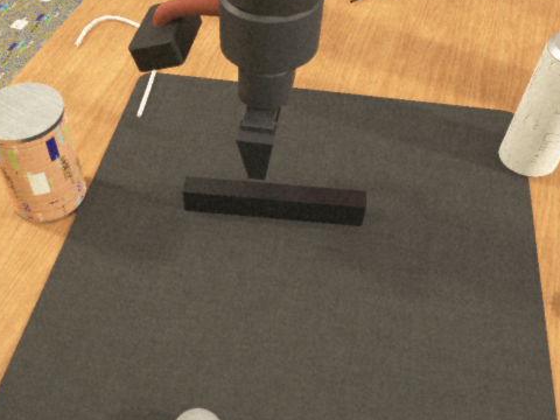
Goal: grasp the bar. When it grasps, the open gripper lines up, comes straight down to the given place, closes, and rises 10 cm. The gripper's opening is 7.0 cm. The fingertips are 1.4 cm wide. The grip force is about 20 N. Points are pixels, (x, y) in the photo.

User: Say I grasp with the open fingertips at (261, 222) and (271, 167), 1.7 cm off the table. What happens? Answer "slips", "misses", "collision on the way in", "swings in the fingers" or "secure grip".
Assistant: secure grip
